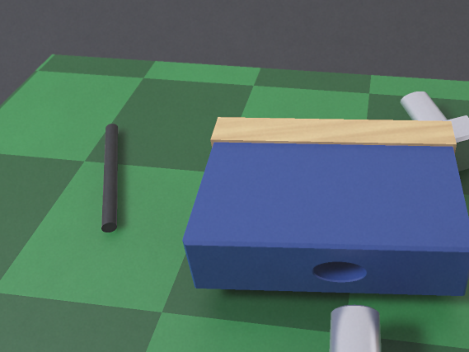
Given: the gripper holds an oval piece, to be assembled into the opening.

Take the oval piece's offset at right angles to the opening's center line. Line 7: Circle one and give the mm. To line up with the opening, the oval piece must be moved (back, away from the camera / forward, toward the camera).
Forward, toward the camera, 3 mm

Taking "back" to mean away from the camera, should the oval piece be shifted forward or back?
forward

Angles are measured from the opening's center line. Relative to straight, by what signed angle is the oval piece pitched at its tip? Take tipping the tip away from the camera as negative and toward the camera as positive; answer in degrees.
-4°

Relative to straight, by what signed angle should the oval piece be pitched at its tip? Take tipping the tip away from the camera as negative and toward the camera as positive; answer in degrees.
+4°

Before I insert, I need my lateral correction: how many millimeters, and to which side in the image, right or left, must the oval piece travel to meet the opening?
4 mm, left
